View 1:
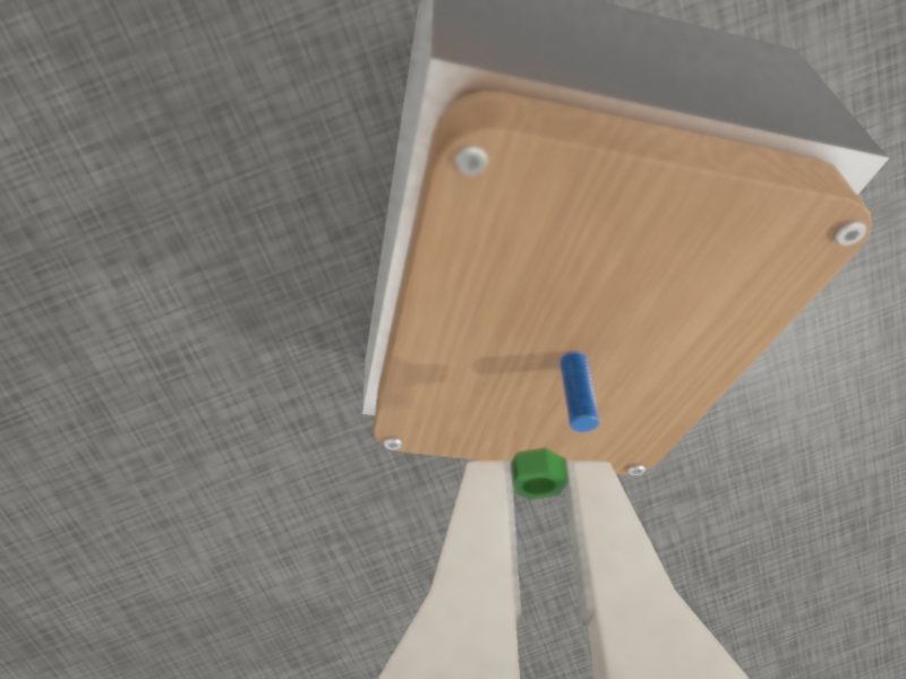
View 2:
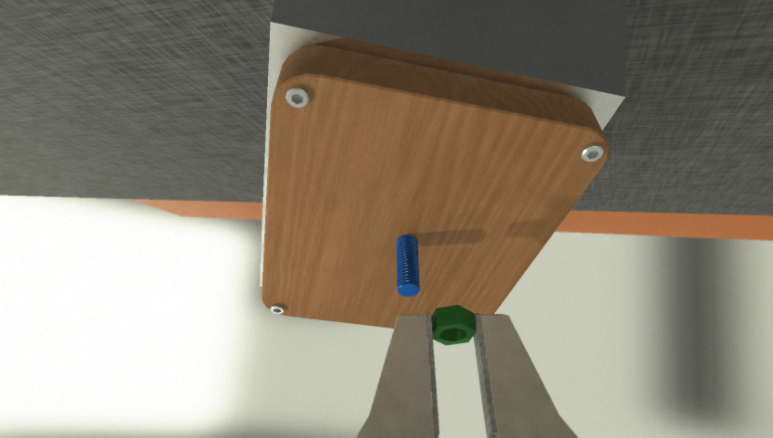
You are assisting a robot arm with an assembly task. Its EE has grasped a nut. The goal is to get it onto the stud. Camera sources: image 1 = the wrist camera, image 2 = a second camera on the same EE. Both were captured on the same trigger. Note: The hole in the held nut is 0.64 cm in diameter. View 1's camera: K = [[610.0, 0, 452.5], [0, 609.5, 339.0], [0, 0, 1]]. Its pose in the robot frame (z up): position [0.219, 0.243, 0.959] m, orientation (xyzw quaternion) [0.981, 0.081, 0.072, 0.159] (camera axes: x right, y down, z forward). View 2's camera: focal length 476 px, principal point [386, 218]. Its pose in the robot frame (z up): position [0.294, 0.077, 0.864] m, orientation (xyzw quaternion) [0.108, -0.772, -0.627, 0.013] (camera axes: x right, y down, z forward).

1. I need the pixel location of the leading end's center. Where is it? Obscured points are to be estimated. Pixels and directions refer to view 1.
[536, 461]

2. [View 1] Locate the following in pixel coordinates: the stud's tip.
[584, 425]

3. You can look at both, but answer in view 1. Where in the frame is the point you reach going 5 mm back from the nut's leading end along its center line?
[538, 485]

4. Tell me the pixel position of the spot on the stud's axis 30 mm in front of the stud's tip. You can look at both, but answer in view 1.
[612, 580]

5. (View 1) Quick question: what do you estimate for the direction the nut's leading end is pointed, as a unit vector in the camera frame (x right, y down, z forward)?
[0.00, -0.75, 0.66]

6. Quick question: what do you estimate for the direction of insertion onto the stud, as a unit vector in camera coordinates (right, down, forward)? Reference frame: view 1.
[-0.01, -0.76, 0.66]

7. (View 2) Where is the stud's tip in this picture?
[408, 290]

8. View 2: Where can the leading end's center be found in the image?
[451, 315]

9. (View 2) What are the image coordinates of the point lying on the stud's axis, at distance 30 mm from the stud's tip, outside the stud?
[412, 409]

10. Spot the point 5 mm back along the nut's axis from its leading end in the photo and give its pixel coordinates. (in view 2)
[453, 334]

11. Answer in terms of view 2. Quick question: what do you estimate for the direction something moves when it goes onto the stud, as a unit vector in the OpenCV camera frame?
[0.01, -0.74, 0.67]

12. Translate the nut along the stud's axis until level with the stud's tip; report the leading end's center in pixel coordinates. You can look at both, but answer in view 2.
[448, 289]

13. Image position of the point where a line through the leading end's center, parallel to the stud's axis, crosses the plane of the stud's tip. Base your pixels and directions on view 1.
[532, 427]
